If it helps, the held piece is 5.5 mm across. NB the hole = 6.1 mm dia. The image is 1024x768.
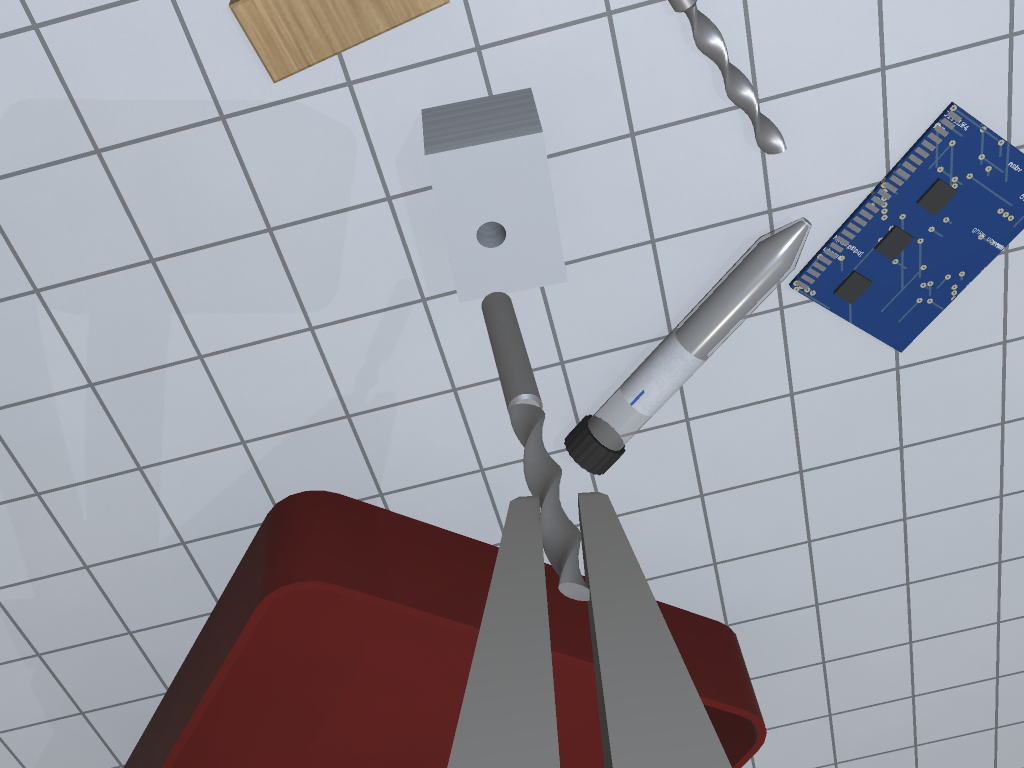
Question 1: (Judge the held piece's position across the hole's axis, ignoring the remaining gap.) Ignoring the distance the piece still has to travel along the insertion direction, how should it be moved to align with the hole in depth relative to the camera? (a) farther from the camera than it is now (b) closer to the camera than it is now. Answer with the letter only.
a

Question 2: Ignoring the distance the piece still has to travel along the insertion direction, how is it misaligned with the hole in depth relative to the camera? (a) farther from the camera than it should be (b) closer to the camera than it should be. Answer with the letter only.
b

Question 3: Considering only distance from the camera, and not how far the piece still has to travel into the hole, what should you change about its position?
Move it farther from the camera

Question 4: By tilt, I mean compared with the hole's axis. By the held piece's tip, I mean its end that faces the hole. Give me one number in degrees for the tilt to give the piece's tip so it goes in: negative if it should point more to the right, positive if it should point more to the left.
-3.6°

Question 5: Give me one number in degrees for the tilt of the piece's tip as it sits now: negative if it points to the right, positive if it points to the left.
+3.6°

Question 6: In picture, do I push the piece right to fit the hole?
Yes

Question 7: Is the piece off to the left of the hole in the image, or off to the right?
It's off to the left.

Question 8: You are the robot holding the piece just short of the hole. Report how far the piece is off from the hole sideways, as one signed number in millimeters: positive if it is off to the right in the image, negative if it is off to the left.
-1 mm
